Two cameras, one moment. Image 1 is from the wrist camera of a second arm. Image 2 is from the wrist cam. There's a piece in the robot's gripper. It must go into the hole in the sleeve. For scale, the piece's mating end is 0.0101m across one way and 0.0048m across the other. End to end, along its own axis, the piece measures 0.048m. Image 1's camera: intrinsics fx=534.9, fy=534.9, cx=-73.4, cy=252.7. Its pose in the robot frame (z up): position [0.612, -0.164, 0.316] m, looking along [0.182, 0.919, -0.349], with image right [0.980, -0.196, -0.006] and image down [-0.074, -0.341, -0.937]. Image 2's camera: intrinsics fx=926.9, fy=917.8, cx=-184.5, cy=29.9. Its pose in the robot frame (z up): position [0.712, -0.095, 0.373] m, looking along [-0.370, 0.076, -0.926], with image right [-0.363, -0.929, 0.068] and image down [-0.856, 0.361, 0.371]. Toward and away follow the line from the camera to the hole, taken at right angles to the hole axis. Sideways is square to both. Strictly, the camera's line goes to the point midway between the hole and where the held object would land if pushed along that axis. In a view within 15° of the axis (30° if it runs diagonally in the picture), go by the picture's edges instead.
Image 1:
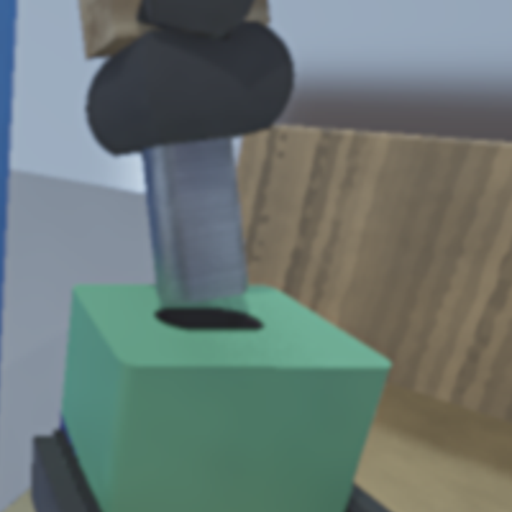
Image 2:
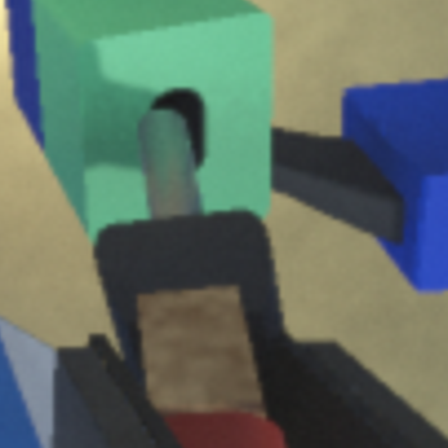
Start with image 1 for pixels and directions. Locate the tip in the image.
(202, 296)
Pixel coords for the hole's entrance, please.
(207, 319)
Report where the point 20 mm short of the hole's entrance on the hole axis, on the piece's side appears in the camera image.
(242, 131)
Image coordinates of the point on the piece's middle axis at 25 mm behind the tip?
(177, 70)
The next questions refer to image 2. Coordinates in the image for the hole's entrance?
(177, 134)
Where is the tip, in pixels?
(165, 145)
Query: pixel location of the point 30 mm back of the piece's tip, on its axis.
(207, 389)
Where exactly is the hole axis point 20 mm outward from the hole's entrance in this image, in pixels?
(270, 245)
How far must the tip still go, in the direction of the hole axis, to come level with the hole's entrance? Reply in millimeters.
2 mm
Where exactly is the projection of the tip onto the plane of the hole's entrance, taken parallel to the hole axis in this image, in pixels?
(158, 137)
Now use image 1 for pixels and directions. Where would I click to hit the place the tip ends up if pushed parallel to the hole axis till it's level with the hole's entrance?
(200, 311)
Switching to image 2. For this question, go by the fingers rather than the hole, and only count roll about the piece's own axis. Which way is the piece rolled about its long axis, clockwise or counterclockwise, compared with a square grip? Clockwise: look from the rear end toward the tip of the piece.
counterclockwise
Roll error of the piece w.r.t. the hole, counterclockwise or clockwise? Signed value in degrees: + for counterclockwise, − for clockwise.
10
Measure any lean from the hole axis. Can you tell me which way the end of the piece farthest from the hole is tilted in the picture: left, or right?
Left
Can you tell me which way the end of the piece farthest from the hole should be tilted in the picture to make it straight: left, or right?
Right
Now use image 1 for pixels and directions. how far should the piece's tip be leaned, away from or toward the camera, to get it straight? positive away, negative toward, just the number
+10°
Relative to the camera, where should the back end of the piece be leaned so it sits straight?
Toward the camera
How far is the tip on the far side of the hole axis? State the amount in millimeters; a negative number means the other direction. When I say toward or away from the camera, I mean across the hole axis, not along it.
2
